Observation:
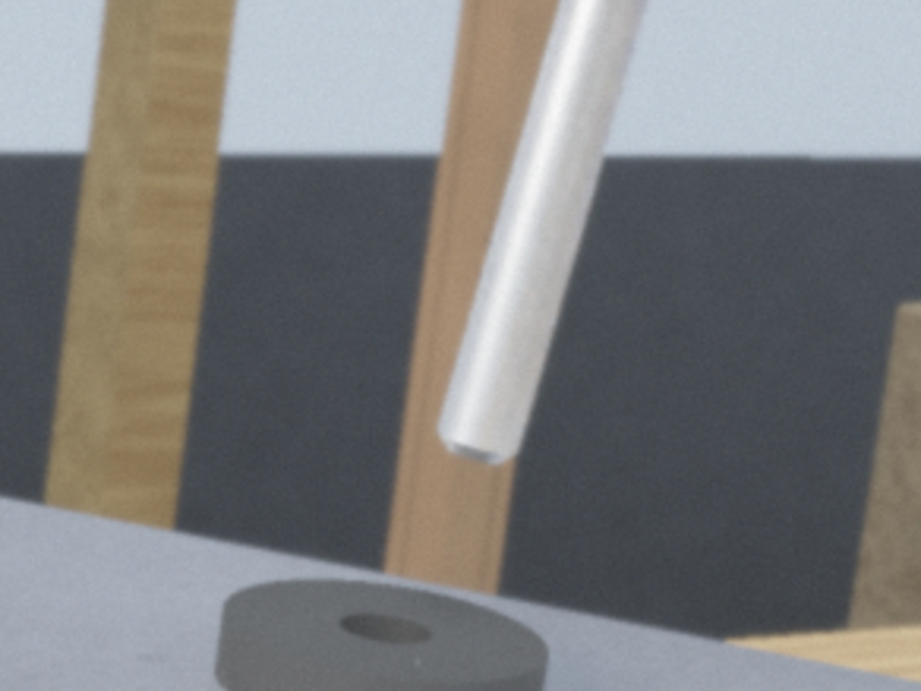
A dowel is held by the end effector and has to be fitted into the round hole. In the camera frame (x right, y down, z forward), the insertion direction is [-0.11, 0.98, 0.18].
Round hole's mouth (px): (385, 628)
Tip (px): (473, 455)
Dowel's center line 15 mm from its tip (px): (551, 186)
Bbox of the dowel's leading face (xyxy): [447, 446, 498, 463]
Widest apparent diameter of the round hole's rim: 94 px
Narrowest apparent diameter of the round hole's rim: 27 px
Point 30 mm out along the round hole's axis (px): (458, 79)
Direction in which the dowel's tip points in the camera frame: [-0.26, 0.96, 0.13]
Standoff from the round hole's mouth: 9.9 mm
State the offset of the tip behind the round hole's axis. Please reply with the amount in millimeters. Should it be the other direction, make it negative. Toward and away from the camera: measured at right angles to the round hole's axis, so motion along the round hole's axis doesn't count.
+1.1
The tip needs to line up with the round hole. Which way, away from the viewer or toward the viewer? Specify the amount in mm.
1.1 mm toward
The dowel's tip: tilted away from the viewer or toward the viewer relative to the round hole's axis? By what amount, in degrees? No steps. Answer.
4 deg toward
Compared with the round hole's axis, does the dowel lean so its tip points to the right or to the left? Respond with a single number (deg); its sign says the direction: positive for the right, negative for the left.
-8
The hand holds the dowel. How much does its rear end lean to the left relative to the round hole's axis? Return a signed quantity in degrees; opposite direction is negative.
-8
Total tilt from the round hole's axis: 9 deg
